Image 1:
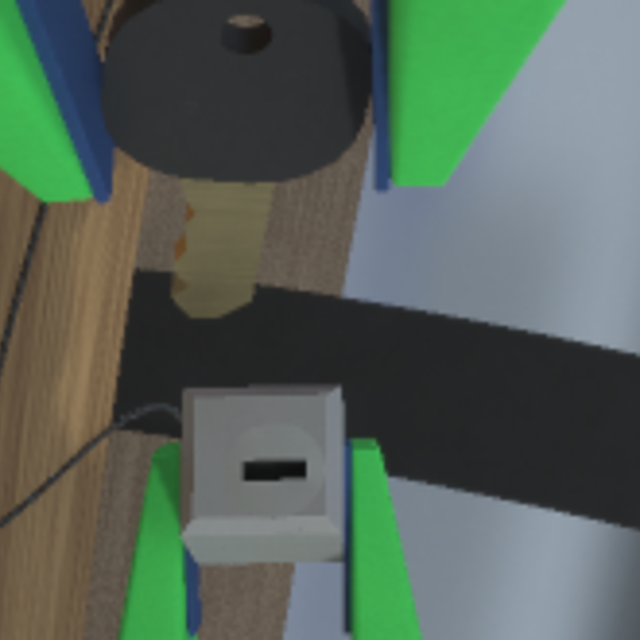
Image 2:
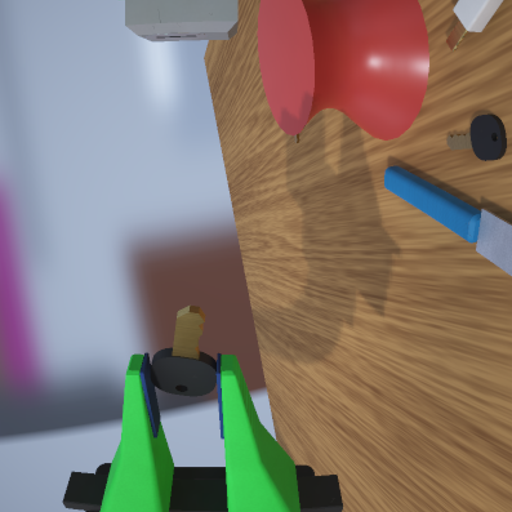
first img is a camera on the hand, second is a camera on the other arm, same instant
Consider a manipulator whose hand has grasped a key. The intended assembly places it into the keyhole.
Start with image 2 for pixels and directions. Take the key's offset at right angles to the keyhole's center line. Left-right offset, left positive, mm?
-2.4 mm

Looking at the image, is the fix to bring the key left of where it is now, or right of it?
The fix is to bring it left.

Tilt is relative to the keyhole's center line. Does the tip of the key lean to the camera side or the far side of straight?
It leans to the camera side, by 19°.

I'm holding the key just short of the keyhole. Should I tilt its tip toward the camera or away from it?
Away from the camera.

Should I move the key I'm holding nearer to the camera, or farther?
I should move it farther.

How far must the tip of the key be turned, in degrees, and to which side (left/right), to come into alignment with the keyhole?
8 degrees, left

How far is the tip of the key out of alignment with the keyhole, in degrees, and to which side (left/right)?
8 degrees, right

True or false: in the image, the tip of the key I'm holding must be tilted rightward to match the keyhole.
False
